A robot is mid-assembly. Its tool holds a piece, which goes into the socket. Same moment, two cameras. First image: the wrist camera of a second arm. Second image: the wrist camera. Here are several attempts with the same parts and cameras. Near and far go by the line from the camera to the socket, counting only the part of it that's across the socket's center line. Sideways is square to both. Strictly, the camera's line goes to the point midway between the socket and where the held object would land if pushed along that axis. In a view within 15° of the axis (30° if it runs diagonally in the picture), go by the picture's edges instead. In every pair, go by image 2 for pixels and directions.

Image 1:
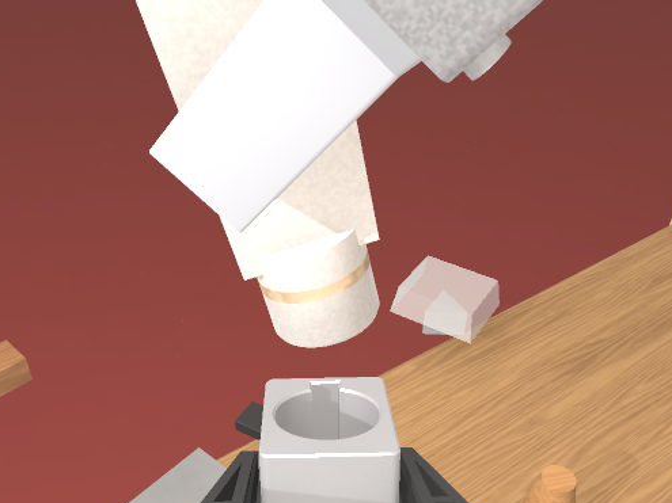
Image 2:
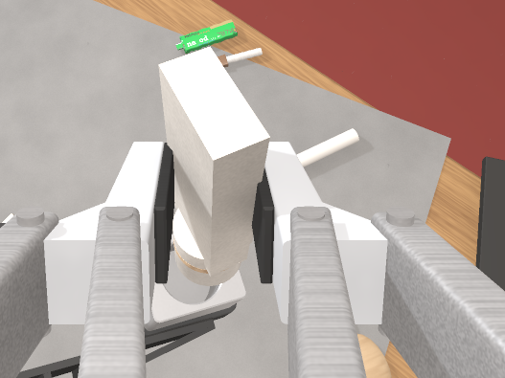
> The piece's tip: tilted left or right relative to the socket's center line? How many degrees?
15 deg right
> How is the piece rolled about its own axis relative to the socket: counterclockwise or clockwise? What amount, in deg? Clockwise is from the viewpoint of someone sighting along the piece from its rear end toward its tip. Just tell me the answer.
7 deg counterclockwise
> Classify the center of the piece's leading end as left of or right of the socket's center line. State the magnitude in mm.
0 mm
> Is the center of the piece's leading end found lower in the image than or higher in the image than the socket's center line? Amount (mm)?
0 mm
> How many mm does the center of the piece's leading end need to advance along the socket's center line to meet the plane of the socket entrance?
18 mm

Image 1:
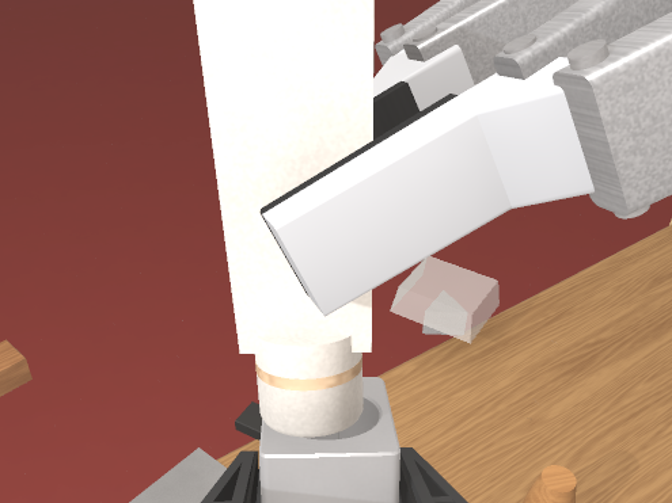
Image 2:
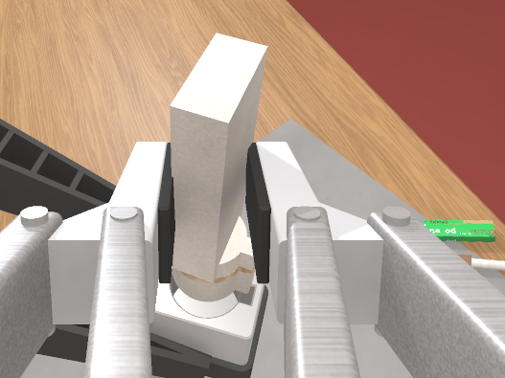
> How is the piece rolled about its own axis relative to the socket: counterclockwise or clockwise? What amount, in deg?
5 deg clockwise
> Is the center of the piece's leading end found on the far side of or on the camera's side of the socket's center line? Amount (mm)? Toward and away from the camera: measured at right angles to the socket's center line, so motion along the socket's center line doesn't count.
3 mm to the far side
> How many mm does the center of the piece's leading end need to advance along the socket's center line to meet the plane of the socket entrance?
0 mm

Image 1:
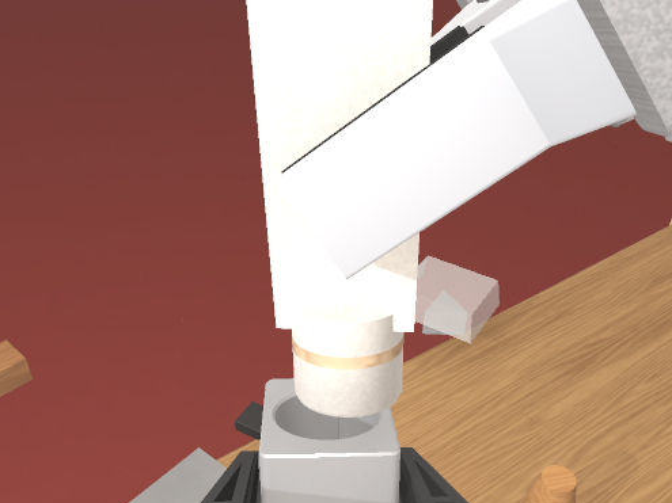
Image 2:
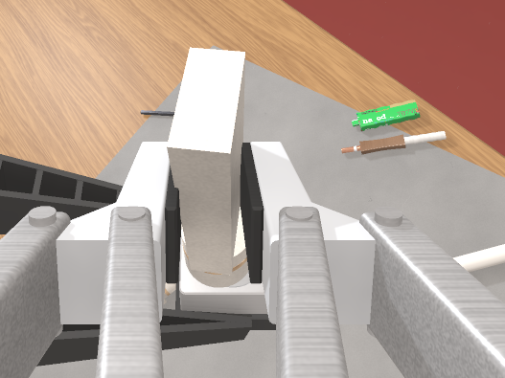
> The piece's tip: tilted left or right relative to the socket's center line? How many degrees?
3 deg right
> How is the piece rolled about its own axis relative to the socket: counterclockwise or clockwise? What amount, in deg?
9 deg clockwise
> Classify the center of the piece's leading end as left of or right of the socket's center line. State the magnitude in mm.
3 mm left
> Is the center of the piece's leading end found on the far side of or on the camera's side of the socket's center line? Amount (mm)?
4 mm to the camera's side
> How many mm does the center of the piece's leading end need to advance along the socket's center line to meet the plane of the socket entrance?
6 mm

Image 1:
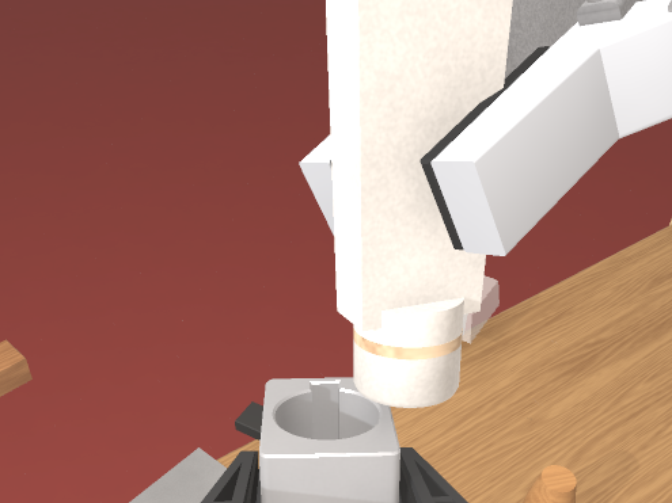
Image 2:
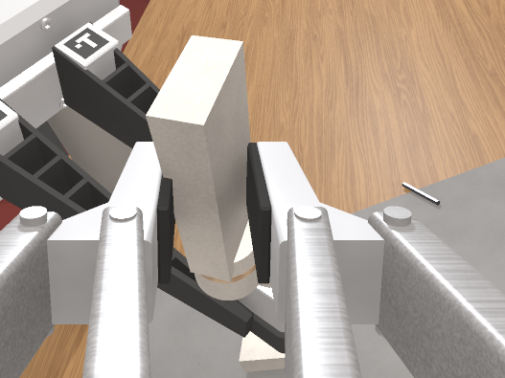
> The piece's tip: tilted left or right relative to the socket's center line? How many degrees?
0 deg
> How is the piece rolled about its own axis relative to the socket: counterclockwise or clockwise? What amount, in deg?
21 deg counterclockwise
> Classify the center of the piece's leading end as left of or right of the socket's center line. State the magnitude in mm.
10 mm left
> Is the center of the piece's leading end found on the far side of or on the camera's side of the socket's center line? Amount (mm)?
9 mm to the camera's side
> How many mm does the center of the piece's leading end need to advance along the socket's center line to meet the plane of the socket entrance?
5 mm

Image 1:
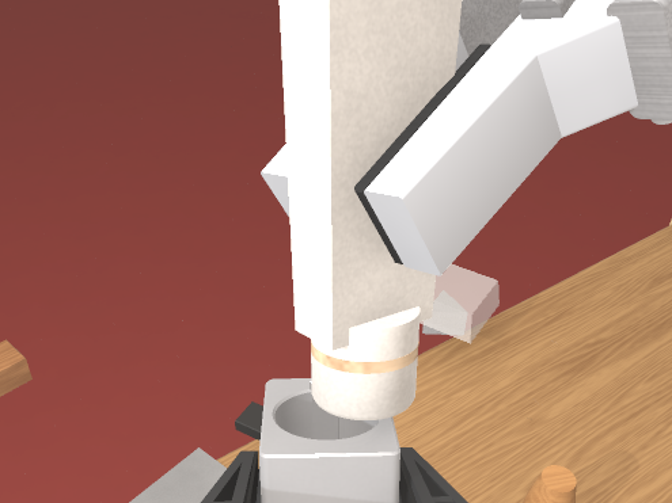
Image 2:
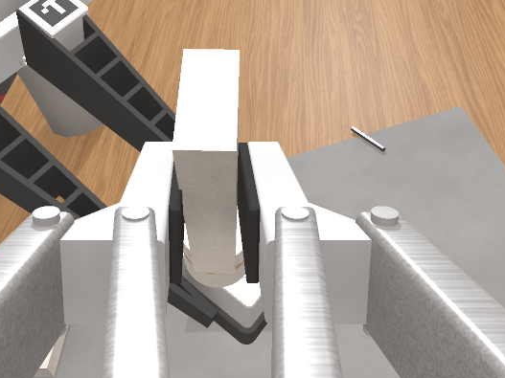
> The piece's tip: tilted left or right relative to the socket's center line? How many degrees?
2 deg right
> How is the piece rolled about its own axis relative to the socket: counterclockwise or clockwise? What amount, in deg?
36 deg counterclockwise
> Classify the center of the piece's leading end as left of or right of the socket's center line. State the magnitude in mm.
4 mm left
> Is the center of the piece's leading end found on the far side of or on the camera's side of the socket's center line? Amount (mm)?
5 mm to the camera's side
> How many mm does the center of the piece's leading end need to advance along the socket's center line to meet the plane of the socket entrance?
3 mm

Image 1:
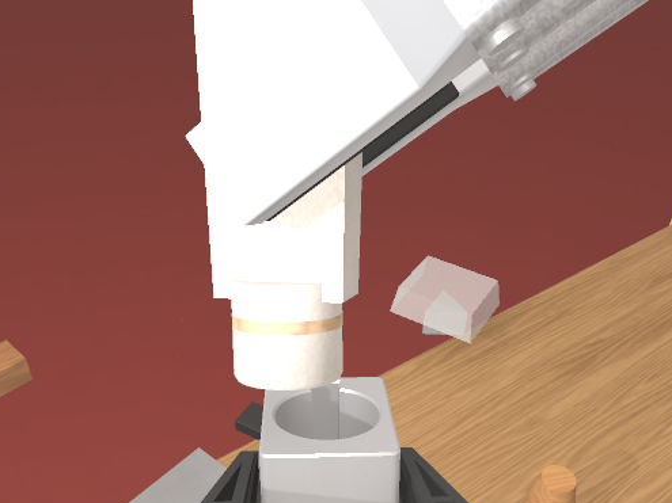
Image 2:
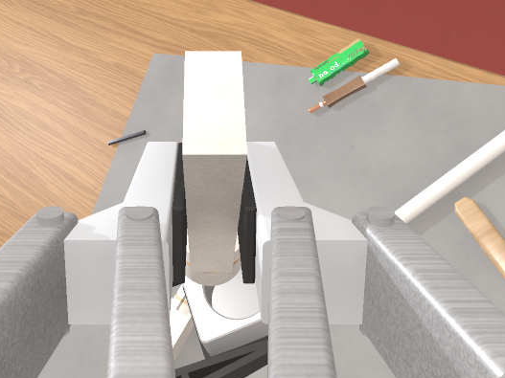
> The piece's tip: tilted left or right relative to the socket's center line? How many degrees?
10 deg left
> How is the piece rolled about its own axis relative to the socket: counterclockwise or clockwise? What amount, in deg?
18 deg clockwise
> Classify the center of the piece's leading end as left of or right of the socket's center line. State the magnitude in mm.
4 mm left
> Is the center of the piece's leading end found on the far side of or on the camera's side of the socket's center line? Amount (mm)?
7 mm to the far side
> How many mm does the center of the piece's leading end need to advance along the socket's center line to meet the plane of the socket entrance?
9 mm
